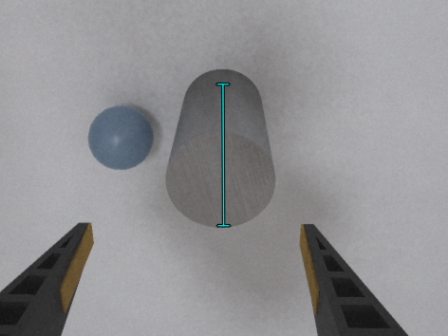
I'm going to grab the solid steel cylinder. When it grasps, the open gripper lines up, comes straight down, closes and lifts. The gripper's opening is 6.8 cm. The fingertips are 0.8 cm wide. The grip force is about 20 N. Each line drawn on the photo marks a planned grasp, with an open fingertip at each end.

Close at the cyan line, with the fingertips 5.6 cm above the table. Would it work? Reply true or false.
true
